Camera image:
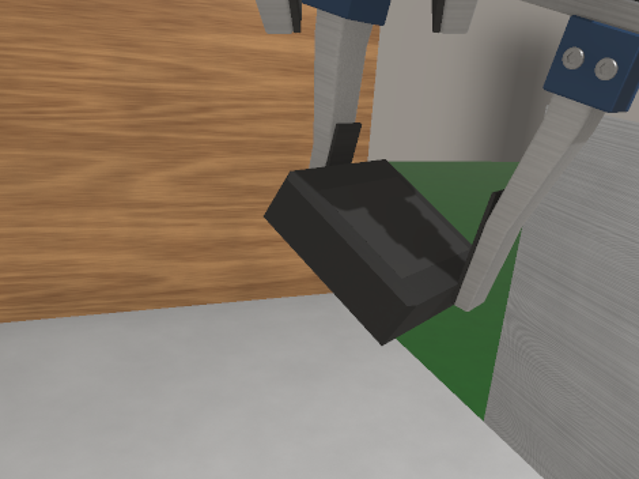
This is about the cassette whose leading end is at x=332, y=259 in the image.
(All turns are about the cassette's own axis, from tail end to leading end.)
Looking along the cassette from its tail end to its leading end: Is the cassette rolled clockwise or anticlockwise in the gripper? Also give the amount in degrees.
20° anticlockwise

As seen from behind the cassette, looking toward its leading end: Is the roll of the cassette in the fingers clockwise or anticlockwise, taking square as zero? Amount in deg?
20° anticlockwise
